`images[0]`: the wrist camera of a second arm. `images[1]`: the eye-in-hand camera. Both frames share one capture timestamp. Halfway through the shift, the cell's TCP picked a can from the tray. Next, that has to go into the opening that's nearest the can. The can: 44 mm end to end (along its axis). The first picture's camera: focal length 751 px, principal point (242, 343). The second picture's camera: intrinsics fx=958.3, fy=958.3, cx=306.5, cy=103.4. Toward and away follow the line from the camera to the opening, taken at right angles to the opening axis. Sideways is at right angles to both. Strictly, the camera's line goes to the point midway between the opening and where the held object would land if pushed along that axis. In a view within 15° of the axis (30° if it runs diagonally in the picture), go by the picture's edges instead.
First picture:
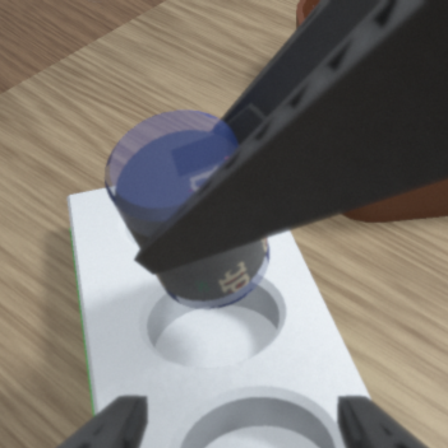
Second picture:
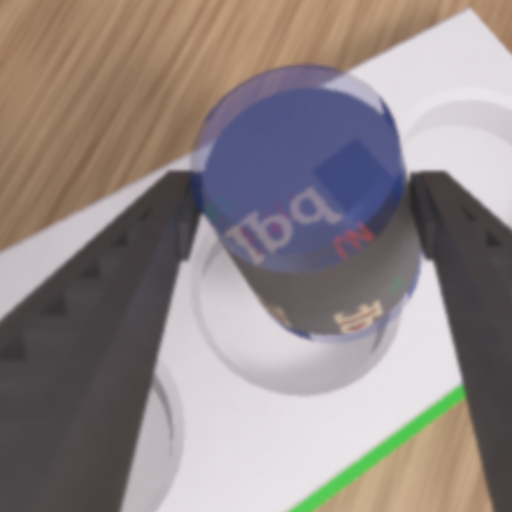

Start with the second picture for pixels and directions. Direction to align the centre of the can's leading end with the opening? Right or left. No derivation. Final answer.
left
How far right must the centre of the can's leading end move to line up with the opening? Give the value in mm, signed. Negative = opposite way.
-4.6
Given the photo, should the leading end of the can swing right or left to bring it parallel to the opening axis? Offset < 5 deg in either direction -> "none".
left
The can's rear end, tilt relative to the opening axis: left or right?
left
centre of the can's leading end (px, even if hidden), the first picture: (215, 262)
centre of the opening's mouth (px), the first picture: (212, 314)
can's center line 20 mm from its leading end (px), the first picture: (196, 220)
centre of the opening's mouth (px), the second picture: (298, 287)
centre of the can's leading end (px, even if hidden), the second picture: (337, 262)
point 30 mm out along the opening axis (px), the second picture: (325, 225)
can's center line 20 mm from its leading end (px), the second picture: (318, 216)
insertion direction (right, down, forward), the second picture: [-0.16, 0.51, 0.85]
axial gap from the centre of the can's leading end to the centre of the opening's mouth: 15.0 mm
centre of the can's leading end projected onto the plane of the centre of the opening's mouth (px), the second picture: (323, 291)
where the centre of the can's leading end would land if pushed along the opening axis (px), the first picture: (220, 303)
